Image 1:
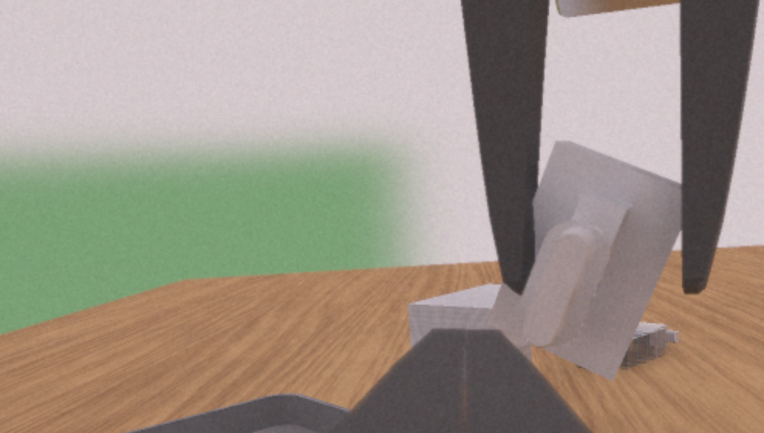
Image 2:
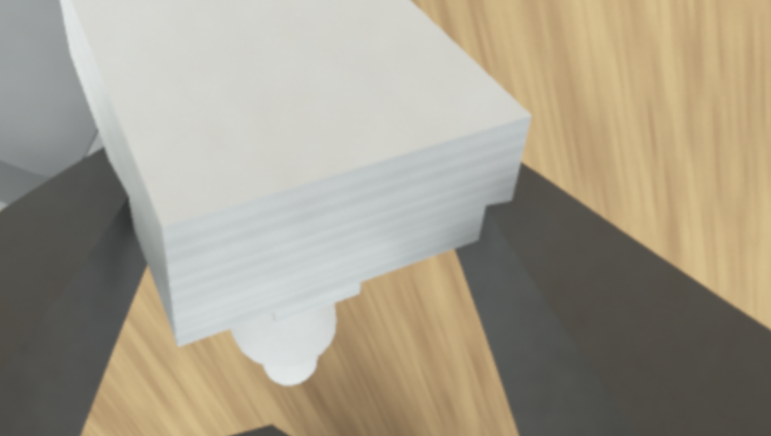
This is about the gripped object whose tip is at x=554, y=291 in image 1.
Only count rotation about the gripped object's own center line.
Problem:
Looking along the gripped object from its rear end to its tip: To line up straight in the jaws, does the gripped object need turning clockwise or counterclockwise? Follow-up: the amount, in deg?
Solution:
clockwise, 24.8 deg

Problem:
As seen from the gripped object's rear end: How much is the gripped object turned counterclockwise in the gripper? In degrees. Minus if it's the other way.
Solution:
24.8

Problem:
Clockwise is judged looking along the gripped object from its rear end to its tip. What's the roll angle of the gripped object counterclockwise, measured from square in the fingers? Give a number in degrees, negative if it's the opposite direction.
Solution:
24.8

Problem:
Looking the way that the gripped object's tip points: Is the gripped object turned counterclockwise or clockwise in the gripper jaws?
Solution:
counterclockwise
